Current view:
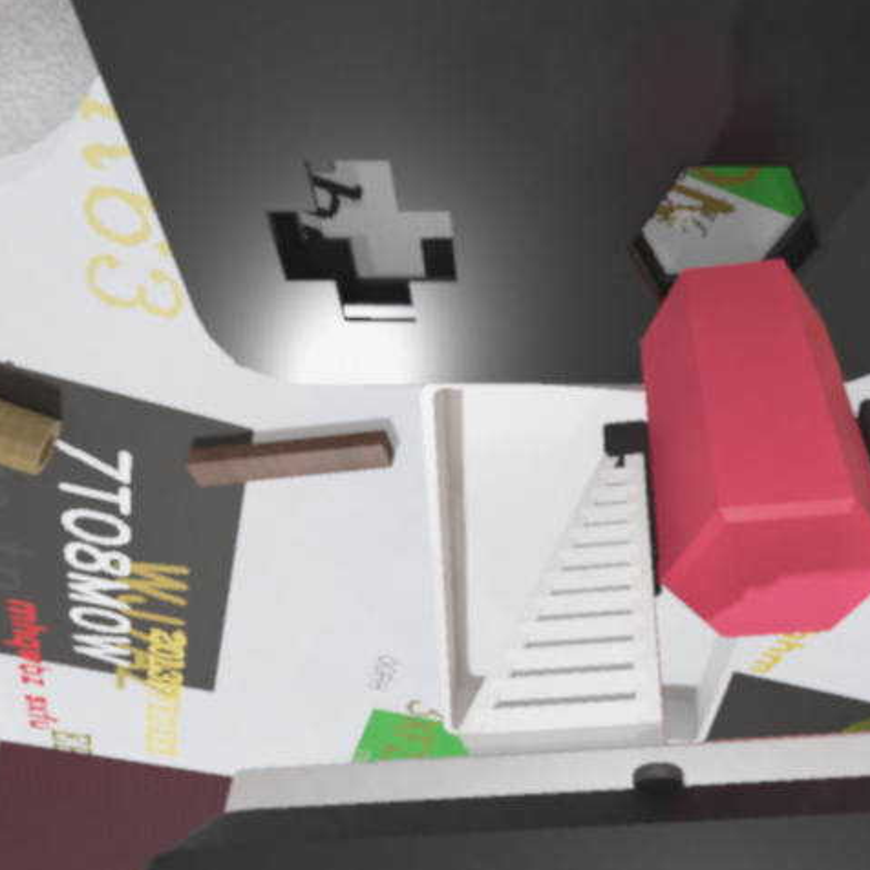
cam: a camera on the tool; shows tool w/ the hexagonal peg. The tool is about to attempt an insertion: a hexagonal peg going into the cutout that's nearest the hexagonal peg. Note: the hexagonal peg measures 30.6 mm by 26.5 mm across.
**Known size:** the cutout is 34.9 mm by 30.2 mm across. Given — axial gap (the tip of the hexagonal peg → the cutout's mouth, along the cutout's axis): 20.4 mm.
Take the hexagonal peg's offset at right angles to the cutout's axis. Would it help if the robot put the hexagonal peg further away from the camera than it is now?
No
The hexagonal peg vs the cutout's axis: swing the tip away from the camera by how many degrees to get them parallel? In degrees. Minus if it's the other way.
0
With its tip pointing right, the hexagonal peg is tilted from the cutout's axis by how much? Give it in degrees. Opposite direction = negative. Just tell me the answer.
0
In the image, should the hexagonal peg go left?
No
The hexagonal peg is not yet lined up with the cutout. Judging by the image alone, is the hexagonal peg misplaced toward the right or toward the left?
Toward the left
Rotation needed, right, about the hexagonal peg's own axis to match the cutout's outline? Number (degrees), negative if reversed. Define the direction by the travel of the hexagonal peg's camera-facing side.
+7
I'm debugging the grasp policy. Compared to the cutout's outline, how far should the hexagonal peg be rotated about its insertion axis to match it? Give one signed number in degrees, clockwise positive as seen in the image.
7°
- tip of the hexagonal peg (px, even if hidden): [730, 329]
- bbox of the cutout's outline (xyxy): [637, 169, 817, 318]
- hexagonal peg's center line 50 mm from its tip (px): [778, 561]
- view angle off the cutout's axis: 32 deg
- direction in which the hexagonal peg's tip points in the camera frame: [0.00, -0.73, 0.69]
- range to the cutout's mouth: 16.1 cm
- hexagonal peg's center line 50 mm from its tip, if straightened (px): [778, 561]
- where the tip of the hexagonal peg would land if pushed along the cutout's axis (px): [717, 263]
